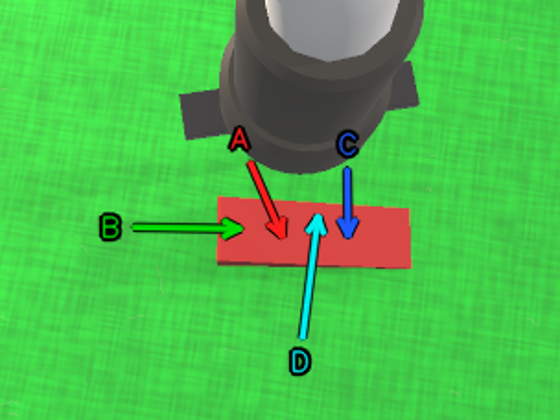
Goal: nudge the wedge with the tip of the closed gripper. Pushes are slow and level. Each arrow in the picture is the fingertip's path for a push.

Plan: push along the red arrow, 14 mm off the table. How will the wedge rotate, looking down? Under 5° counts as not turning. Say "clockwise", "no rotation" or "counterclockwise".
counterclockwise
